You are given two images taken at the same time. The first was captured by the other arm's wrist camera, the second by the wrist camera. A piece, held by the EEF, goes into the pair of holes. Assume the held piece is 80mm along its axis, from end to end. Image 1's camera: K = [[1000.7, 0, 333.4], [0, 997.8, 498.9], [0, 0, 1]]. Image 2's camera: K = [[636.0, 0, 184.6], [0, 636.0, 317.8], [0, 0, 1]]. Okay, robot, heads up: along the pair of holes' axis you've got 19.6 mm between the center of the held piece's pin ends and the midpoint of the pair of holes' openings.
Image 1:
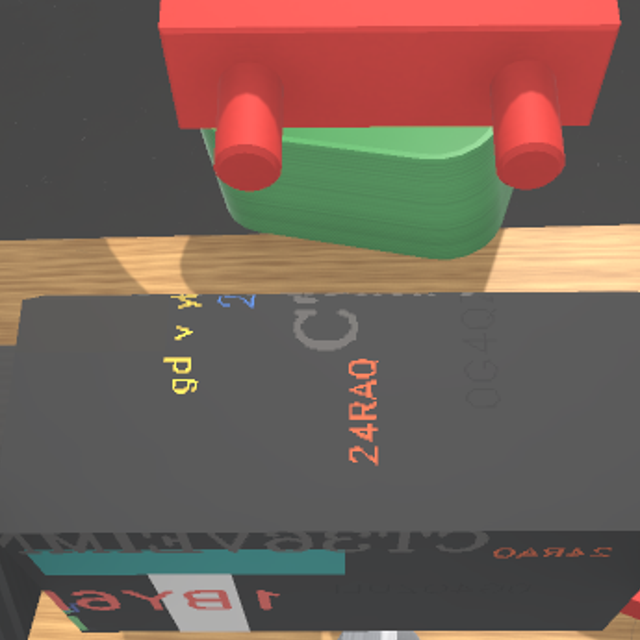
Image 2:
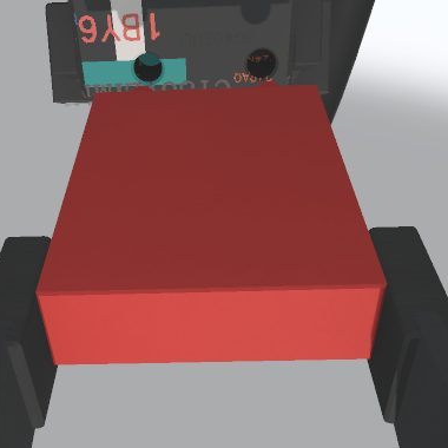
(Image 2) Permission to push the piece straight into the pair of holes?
Yes. It's lined up and straight, so push it straight in.
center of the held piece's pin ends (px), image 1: (388,171)
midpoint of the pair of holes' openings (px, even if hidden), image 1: (393,333)
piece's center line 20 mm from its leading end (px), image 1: (385,28)
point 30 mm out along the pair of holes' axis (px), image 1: (386,94)
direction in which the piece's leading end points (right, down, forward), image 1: [0.00, 0.92, -0.38]
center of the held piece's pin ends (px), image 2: (205,97)
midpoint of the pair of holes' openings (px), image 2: (204,66)
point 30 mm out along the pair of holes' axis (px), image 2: (205,116)
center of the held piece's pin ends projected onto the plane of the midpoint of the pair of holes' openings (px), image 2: (204,66)
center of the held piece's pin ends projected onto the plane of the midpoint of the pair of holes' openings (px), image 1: (393,334)
